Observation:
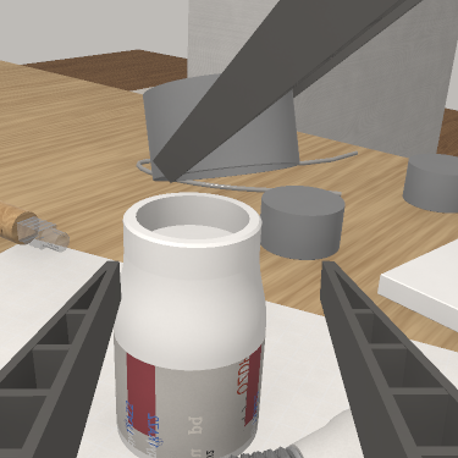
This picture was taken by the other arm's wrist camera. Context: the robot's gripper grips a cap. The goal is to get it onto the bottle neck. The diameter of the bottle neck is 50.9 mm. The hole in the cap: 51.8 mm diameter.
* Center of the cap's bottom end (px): [226, 172]
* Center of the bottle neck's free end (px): [193, 215]
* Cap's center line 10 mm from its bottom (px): [223, 146]
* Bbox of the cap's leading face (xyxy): [152, 163, 299, 181]
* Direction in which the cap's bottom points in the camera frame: [0.11, 0.99, 0.07]
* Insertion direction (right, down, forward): [-0.05, 0.90, 0.44]
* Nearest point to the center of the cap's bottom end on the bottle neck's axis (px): [193, 183]
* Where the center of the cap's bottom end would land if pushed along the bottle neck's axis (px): [225, 204]

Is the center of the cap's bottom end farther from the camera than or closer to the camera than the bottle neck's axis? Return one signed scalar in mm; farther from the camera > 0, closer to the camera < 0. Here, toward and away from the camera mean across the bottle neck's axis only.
+13

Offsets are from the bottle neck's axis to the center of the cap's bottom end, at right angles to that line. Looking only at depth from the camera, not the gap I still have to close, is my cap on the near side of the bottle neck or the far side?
It's on the far side.

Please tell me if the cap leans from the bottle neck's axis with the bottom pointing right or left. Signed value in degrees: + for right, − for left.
+9

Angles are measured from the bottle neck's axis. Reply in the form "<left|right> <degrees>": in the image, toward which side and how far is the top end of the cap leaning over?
left 9

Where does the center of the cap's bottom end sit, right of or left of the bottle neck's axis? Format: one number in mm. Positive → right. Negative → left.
+12

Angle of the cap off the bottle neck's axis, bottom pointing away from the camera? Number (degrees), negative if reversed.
-22

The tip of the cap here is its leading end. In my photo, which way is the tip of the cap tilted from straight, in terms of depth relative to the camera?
Toward the camera
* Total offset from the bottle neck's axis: 18 mm
